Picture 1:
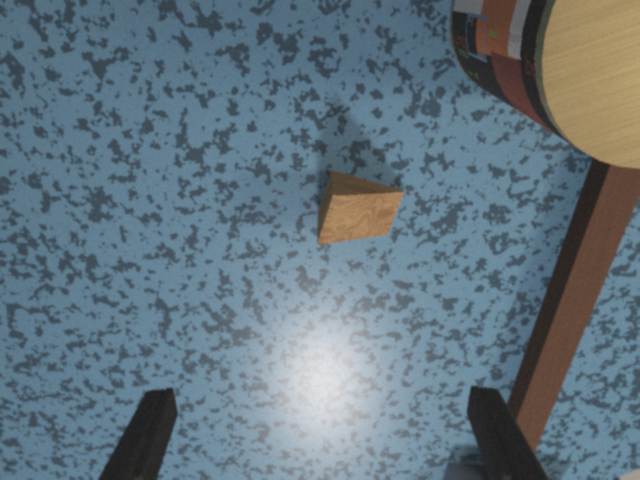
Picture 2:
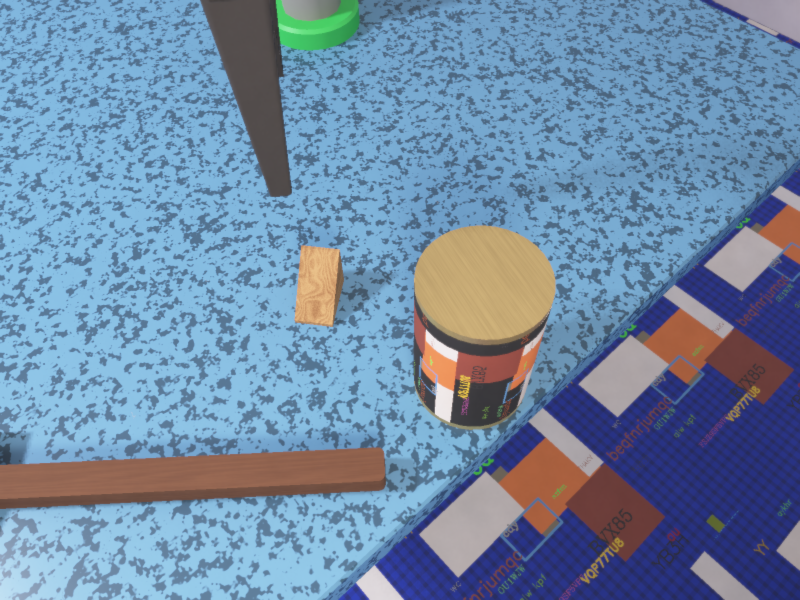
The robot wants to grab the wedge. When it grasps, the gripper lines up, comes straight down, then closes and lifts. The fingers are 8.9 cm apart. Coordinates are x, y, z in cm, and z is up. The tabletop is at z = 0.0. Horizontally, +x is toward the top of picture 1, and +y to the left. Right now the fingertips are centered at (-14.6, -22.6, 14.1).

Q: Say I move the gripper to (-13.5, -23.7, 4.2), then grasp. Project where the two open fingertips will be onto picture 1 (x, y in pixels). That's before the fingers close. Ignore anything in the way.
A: (250, 229) and (439, 228)

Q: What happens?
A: The fingers miss it, and close on air.

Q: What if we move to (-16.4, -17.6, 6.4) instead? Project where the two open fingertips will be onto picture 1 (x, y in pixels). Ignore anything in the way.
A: (114, 307) and (309, 306)

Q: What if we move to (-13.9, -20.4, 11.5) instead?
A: (130, 332) and (388, 330)

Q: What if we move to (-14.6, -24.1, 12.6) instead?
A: (234, 366) and (502, 365)

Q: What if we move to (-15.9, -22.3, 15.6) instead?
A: (159, 472) and (465, 470)

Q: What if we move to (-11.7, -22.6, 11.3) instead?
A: (186, 273) and (456, 272)
